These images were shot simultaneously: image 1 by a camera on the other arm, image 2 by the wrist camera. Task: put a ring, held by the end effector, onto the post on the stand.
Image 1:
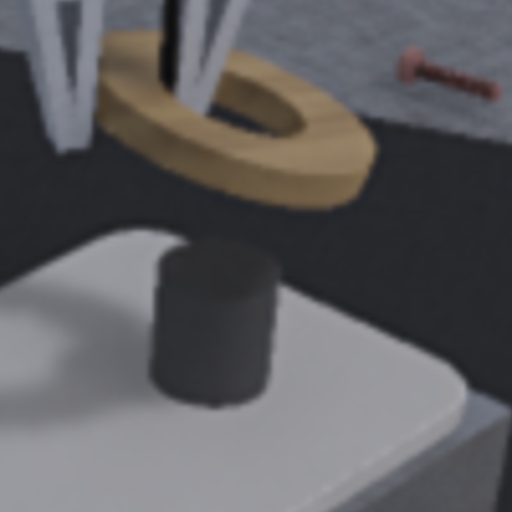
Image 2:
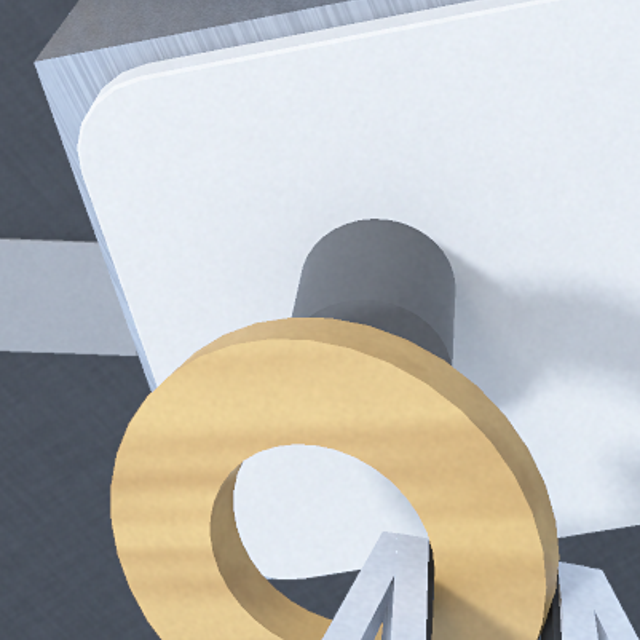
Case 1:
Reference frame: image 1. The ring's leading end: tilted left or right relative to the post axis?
Left
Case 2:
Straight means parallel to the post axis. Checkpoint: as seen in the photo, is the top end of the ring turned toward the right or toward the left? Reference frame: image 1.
right
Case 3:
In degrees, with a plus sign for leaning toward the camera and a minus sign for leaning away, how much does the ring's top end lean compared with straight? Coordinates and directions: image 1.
-5°
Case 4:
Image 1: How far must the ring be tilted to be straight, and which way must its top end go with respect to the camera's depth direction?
5 degrees, top end toward the camera
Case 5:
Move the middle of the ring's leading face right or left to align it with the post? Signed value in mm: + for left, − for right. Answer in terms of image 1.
-2
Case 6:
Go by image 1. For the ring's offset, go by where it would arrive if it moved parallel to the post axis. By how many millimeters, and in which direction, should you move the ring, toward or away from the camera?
4 mm toward the camera
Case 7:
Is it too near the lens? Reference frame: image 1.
No
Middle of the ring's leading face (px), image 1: (218, 132)
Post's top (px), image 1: (218, 269)
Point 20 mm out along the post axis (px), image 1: (229, 149)
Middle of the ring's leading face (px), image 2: (340, 523)
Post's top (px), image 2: (366, 373)
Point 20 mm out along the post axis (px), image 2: (352, 485)
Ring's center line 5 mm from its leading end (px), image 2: (321, 550)
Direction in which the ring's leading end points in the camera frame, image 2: [0.27, -0.32, 0.91]
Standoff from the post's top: 21 mm
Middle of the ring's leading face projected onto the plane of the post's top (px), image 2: (356, 406)
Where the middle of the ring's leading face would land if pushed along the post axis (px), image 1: (208, 255)
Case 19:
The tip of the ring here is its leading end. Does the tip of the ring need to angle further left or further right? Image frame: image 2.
Further left
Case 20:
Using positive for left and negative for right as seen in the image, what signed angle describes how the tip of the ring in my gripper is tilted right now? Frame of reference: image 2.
-17°
